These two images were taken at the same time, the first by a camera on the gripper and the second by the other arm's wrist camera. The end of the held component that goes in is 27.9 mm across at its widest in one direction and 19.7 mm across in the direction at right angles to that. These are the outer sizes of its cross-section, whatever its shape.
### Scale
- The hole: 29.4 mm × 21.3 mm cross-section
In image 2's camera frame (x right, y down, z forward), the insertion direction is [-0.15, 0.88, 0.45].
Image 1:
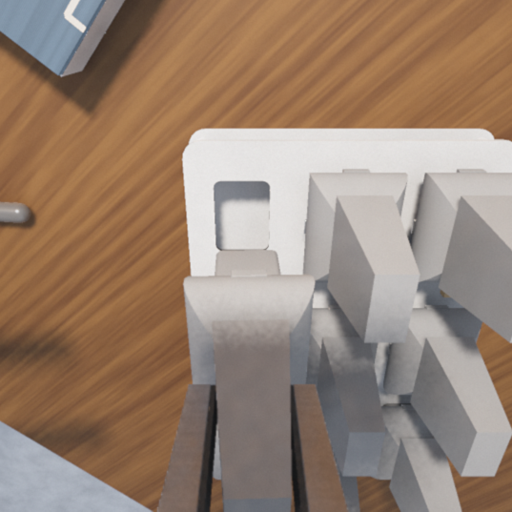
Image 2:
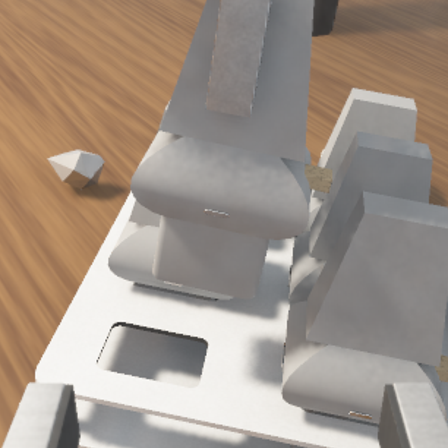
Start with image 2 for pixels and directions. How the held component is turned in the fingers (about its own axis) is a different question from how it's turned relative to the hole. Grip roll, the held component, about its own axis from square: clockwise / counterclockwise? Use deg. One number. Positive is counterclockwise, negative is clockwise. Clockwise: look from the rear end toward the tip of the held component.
0

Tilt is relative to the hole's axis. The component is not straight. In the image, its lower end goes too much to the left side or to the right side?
left
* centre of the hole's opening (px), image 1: (242, 217)
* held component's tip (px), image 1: (246, 284)
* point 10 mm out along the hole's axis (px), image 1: (241, 228)
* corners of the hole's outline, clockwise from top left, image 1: (212, 180), (270, 180), (268, 251), (215, 251)
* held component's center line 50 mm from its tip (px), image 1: (251, 402)
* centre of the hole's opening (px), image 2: (154, 353)
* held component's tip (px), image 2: (207, 270)
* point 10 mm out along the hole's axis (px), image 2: (157, 325)
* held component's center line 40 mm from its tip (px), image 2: (235, 136)
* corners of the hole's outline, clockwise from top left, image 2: (114, 320), (209, 339), (198, 389), (93, 368)
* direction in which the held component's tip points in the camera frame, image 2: [-0.18, 0.89, 0.42]
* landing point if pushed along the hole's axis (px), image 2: (193, 356)
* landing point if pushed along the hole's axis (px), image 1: (247, 243)
